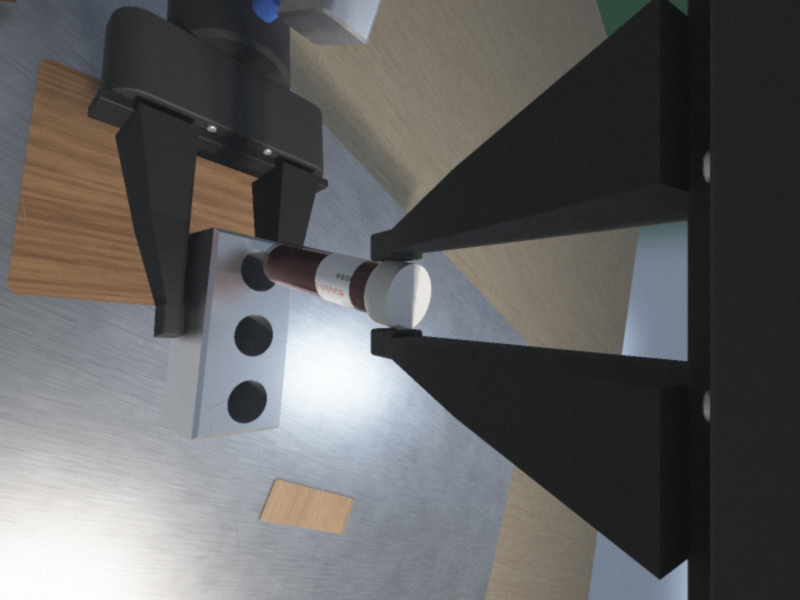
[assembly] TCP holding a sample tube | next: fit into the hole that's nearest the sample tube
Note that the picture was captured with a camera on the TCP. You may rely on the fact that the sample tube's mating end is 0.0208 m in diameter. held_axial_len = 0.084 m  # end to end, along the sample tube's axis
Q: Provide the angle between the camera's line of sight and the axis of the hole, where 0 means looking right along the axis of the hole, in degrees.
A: 30°
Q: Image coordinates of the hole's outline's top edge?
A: [257, 250]
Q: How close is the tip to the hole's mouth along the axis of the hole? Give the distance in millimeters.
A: 15.4 mm
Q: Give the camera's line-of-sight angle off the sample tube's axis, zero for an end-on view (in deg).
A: 34°
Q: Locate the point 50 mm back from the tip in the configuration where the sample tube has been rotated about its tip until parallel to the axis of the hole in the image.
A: [348, 254]
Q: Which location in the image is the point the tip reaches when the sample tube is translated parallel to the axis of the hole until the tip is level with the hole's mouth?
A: [264, 264]
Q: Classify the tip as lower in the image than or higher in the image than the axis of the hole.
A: Higher
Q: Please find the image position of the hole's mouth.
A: [260, 271]
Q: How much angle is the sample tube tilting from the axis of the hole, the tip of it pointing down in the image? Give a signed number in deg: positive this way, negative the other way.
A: -13
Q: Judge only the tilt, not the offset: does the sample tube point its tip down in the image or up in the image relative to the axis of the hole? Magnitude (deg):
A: Up, 13°
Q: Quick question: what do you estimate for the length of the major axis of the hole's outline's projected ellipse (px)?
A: 42 px
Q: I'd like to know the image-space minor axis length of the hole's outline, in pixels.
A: 37 px
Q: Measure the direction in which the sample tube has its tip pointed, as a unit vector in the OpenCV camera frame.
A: [-0.74, -0.21, 0.63]
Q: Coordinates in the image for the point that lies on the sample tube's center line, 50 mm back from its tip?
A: [347, 280]
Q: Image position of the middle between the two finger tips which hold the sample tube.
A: [385, 294]
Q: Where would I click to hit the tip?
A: [280, 262]
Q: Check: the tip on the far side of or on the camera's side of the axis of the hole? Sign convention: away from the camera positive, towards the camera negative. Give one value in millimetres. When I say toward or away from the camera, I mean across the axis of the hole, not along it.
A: 2.5
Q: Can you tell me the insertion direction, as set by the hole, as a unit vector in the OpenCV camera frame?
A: [-0.75, 0.01, 0.66]
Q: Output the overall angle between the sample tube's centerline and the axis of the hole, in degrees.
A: 13°
